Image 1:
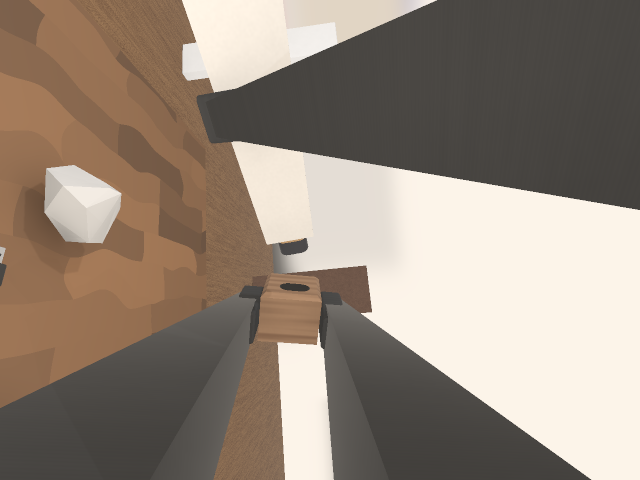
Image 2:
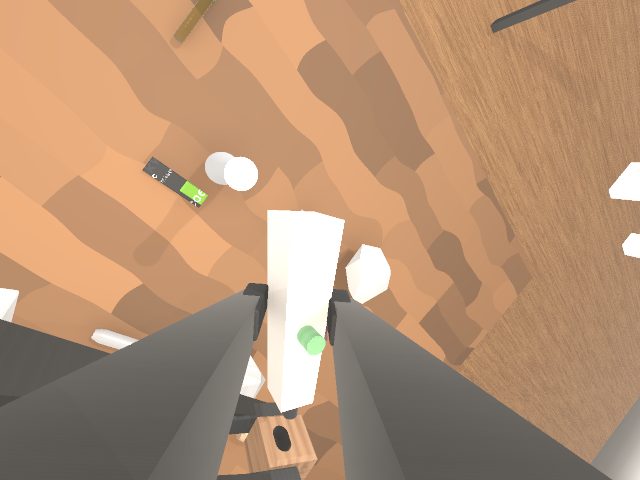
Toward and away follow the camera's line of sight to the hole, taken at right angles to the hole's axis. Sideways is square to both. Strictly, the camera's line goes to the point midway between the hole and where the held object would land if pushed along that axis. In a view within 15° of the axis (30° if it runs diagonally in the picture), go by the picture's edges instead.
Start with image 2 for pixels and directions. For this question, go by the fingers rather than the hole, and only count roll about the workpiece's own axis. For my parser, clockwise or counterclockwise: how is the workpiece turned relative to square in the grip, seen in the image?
counterclockwise
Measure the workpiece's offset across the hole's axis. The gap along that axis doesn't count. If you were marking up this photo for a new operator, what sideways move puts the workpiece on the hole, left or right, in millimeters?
Right, 3.0 mm
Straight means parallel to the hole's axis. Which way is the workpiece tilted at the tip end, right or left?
Right
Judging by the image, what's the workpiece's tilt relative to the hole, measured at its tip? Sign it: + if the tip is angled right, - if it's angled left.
22°
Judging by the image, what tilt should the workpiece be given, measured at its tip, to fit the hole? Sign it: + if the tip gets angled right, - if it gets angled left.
-22°
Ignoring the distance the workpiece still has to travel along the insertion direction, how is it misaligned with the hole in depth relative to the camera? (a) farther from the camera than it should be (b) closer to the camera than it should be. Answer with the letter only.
b
